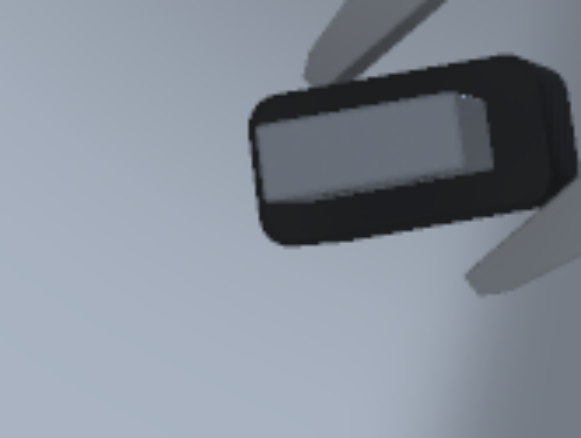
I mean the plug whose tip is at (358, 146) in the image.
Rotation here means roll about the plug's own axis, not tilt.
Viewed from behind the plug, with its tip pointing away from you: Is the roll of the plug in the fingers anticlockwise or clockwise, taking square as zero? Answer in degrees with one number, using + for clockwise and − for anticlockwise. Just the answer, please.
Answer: -31
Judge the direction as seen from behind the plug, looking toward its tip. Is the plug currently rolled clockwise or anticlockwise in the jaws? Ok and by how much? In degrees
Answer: anticlockwise, 31 deg
